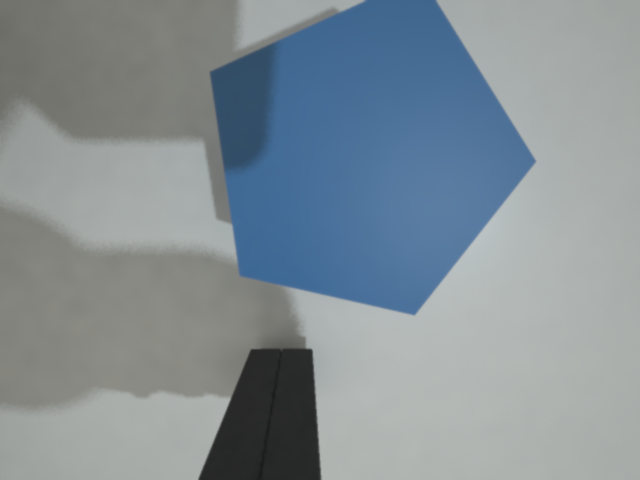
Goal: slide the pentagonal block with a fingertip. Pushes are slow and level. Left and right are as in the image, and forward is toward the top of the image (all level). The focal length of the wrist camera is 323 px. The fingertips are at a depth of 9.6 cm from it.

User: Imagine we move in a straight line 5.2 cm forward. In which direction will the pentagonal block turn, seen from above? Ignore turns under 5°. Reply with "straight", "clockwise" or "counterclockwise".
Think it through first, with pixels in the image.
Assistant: The push goes from (282, 381) to (274, 208).
In the image, it goes mostly up.
The center of mass is at (354, 167). Projected to the push's height, it's at (350, 165).
The push's line passes left of the center of mass.
Pushing up, left of the center of mass, turns it clockwise.
Answer: clockwise
